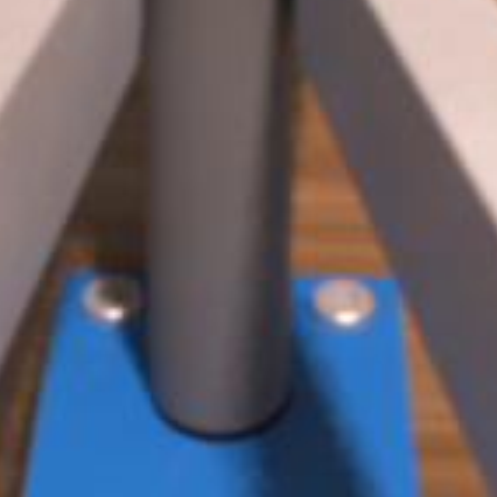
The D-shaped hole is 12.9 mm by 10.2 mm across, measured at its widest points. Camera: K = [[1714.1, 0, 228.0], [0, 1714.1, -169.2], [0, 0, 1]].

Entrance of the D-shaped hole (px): [220, 391]
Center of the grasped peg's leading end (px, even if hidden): [219, 390]
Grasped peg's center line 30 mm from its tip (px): [219, 107]
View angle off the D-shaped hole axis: 48°
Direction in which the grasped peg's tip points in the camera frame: [0.00, 0.92, 0.40]
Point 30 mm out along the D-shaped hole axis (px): [220, 111]
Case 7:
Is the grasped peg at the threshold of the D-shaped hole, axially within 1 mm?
Yes
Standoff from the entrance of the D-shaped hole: 0.2 mm
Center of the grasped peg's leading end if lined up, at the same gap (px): [220, 389]
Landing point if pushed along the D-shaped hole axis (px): [219, 391]
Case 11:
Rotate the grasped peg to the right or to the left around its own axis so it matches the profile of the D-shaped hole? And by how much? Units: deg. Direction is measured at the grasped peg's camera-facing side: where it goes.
Left, 2°
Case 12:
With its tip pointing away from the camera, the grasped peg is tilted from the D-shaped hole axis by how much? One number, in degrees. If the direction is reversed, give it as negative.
-1
